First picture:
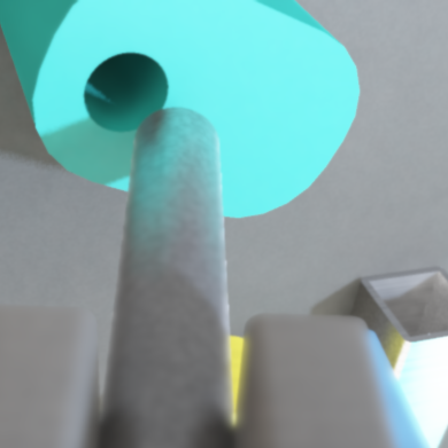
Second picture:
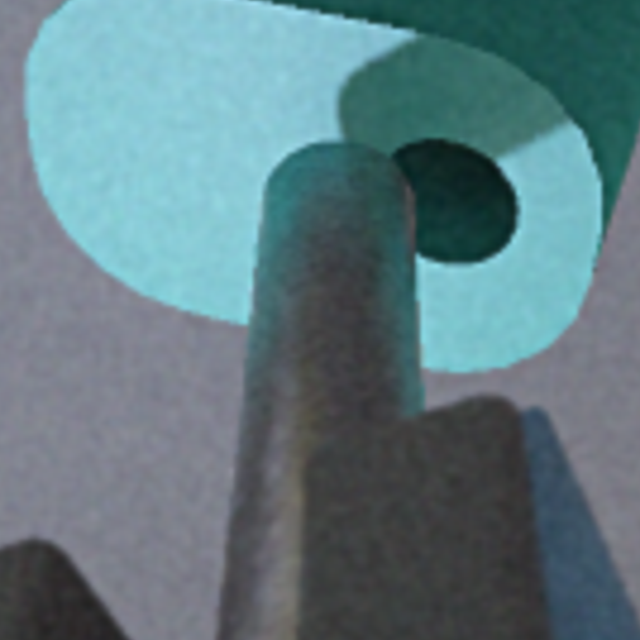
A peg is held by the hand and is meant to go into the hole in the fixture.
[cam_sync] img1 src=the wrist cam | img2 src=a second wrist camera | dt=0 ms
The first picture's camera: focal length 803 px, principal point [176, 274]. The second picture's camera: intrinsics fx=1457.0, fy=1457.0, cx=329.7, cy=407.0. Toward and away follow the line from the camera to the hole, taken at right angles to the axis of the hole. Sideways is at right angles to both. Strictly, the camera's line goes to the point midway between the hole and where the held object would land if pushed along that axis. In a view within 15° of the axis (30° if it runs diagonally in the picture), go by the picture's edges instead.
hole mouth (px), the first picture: [126, 93]
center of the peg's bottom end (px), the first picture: [176, 146]
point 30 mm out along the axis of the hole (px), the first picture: [216, 259]
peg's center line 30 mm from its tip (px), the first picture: [170, 327]
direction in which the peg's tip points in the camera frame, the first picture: [0.02, -0.62, 0.79]
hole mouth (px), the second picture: [445, 204]
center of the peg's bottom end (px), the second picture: [337, 208]
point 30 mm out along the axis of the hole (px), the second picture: [288, 535]
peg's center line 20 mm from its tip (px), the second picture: [332, 408]
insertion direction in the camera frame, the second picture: [0.32, -0.65, 0.69]
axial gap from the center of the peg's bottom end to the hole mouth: 5 mm
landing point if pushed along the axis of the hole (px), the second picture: [363, 161]
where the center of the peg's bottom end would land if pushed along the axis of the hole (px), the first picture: [162, 122]
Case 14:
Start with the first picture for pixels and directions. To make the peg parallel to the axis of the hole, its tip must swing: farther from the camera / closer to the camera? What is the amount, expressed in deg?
closer, 10 degrees
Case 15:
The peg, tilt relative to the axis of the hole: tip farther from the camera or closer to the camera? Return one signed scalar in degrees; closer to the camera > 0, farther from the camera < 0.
-10
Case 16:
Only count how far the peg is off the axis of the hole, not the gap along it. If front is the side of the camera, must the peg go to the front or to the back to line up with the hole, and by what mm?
To the front, 6 mm.
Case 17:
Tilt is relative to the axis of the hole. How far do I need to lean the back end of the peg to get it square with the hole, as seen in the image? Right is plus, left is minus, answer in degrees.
15°
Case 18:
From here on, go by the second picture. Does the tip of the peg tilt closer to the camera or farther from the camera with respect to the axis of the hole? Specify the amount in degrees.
farther, 11 degrees
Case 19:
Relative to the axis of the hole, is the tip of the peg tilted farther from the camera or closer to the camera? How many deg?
farther, 11 degrees
